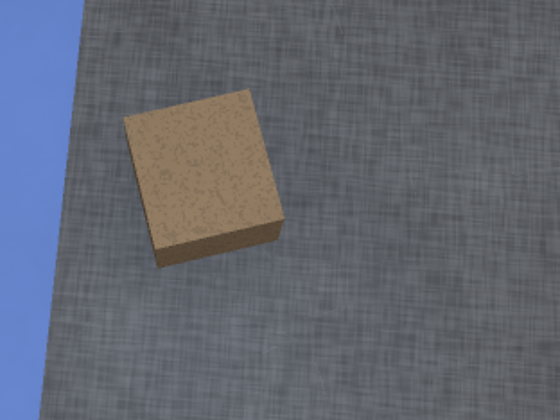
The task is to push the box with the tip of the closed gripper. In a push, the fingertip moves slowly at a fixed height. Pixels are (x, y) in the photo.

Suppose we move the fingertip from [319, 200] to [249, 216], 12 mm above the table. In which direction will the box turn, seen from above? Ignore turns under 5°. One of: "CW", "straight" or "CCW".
CW
